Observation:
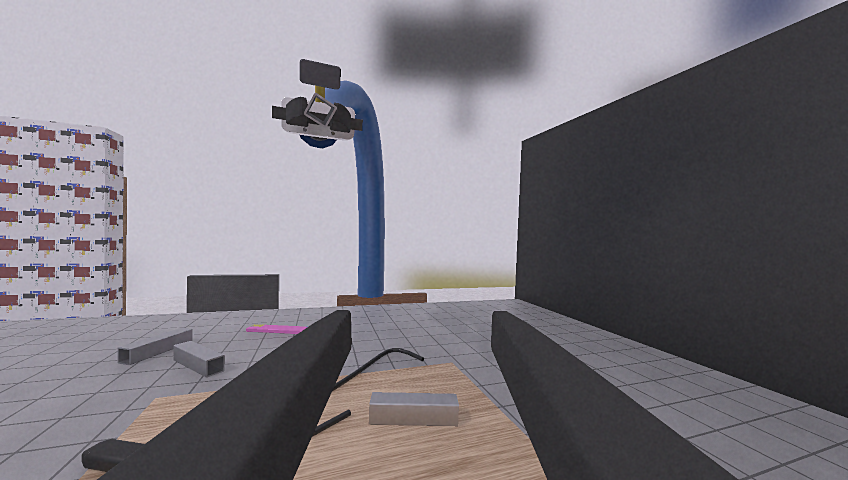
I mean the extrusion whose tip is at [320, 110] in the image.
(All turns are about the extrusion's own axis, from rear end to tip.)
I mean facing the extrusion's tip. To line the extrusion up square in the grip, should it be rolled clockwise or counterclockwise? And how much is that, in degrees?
counterclockwise, 26°
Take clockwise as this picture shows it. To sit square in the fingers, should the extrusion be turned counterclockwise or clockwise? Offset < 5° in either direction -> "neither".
counterclockwise
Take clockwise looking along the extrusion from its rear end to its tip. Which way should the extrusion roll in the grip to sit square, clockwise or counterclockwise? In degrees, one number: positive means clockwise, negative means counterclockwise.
26
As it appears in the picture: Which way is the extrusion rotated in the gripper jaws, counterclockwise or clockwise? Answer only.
clockwise
